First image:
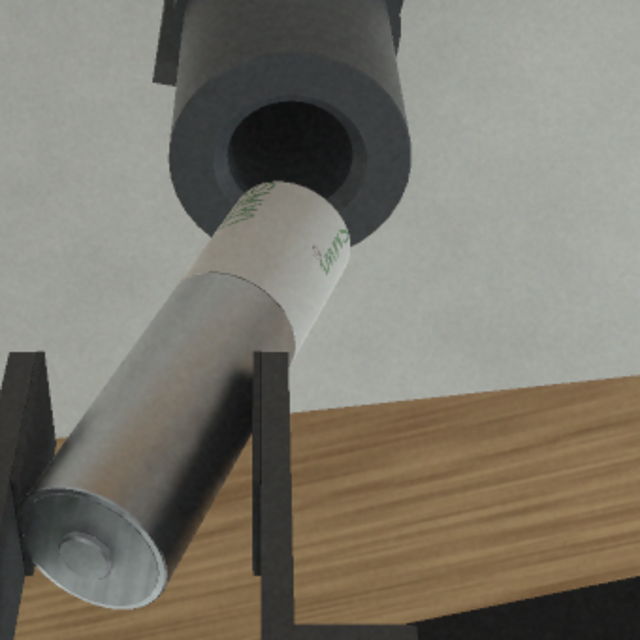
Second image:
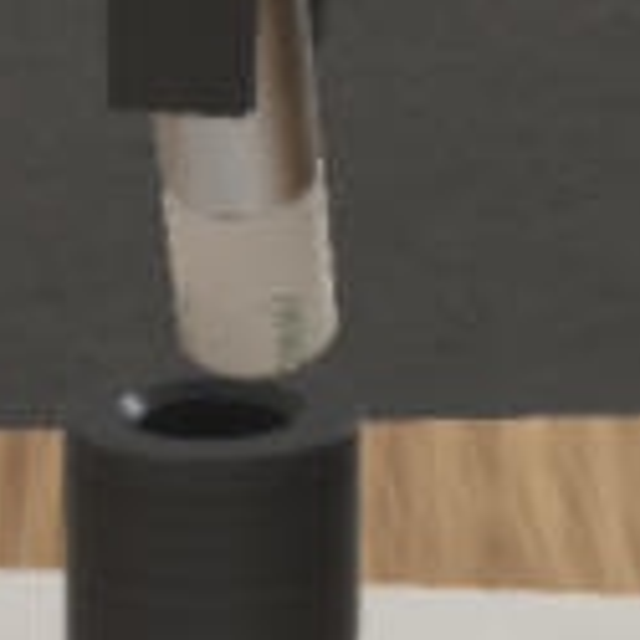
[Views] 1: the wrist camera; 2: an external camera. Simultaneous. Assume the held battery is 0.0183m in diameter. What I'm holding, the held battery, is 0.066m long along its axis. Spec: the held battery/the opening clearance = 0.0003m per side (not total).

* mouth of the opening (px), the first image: (290, 163)
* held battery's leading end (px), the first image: (291, 235)
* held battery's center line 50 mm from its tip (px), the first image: (146, 461)
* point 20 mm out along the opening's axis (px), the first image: (292, 238)
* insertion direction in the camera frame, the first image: [0.00, -0.58, 0.81]
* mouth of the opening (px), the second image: (210, 408)
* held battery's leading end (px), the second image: (258, 329)
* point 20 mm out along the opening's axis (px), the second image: (210, 250)
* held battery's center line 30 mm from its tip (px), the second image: (237, 126)
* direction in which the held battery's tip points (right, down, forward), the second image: [0.20, 0.71, 0.67]
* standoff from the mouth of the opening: 10.5 mm
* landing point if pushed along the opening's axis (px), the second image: (257, 412)
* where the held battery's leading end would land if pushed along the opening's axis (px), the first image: (290, 196)
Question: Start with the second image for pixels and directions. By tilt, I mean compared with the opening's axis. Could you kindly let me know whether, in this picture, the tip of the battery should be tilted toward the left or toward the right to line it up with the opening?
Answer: The tip should be tilted toward the left.
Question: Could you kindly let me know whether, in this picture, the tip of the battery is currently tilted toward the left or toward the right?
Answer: The tip is tilted toward the right.
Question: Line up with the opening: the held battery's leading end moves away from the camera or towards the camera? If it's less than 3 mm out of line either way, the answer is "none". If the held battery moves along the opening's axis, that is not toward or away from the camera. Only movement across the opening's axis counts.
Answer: none
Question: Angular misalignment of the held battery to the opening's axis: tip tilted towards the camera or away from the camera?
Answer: away
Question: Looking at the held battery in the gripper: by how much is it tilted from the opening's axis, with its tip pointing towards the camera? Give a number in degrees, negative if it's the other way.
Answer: -20.2
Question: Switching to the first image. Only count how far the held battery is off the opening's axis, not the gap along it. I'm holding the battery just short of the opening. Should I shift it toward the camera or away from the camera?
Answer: I should shift it toward the camera.
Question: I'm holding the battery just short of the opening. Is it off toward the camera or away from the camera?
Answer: It's off away from the camera.
